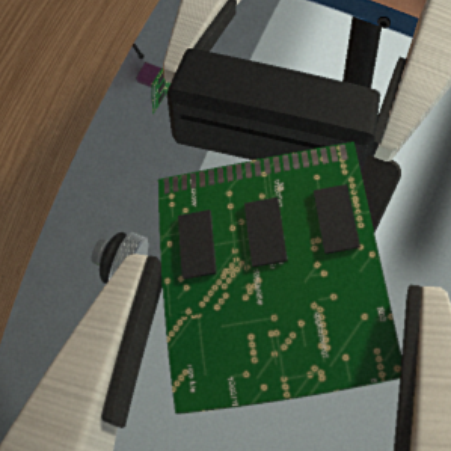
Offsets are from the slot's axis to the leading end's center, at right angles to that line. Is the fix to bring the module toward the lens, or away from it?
Away from the lens, 8 mm.

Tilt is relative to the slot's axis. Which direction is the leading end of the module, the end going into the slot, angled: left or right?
left

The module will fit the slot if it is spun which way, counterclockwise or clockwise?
clockwise

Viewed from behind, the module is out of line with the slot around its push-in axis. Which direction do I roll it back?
Clockwise
